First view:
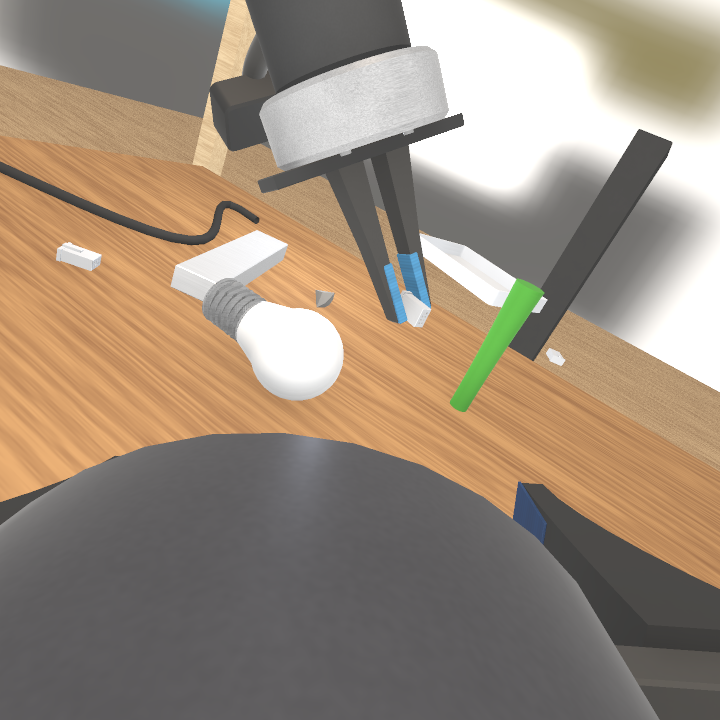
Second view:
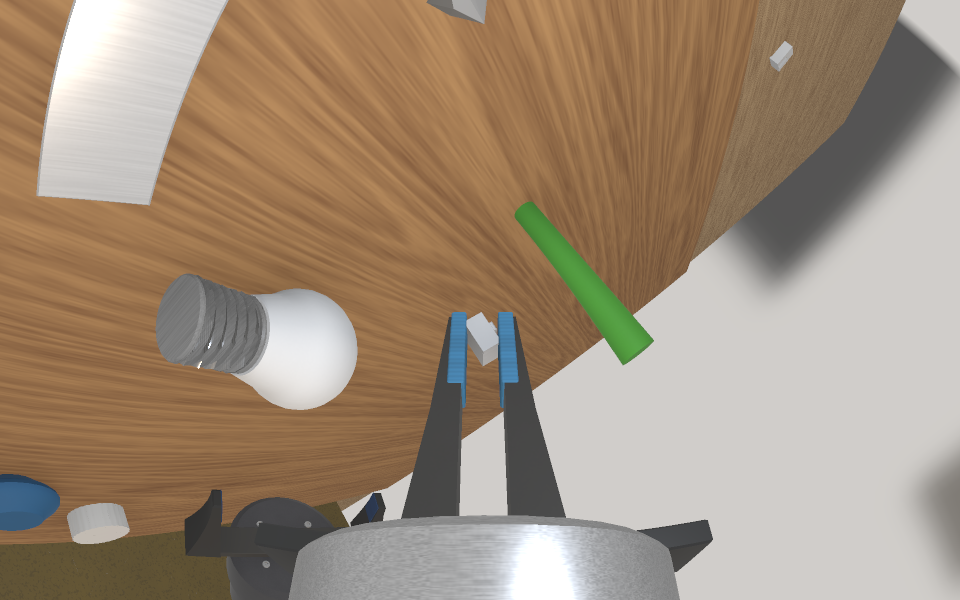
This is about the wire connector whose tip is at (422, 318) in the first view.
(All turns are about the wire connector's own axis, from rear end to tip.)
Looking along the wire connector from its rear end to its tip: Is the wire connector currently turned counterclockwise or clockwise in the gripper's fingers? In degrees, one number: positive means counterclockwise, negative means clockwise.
+31
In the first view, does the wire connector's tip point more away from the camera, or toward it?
toward
